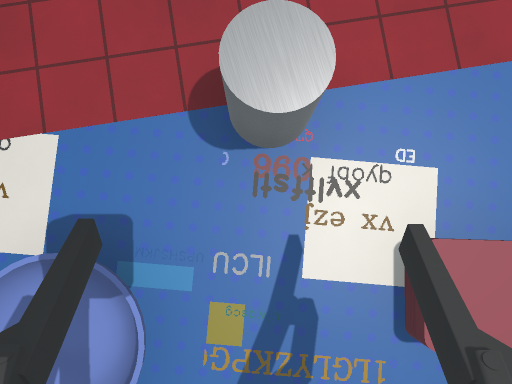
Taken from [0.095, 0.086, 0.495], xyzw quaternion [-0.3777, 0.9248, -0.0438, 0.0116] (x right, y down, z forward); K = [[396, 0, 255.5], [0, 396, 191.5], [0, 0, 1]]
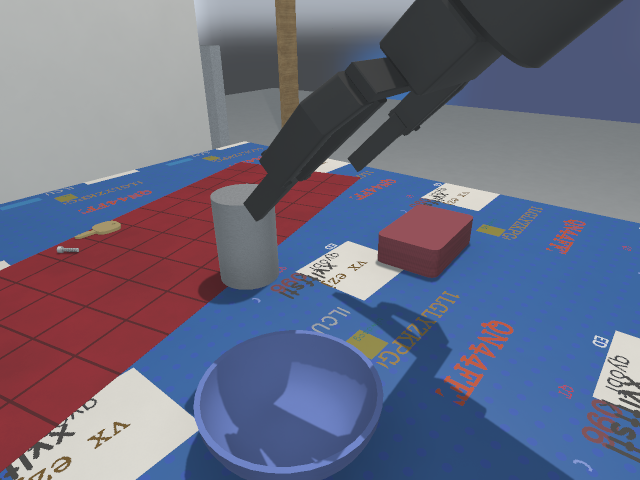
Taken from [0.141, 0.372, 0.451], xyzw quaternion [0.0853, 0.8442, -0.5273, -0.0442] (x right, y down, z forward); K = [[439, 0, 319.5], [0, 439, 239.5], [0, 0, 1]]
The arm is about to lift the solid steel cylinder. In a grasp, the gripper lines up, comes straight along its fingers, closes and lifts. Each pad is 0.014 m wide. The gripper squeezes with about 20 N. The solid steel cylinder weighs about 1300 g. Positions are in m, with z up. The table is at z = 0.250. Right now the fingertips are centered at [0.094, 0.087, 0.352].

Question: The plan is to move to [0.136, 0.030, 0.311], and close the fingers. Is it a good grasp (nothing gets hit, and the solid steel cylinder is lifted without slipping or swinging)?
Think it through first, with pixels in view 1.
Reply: Open fingertips: [158, 82] and [385, 86]
Their height above the table: 0.061 m
Way in: clear.
The fingers overlap it by 0.024 m from their tips.
Width at the pads: 0.050 m
Once gripped, the pads press on it about 5° from head-on.
Weight: about 1300 g
Center of mass: [272, 86]
The pads can hold that.
Answer: Yes.
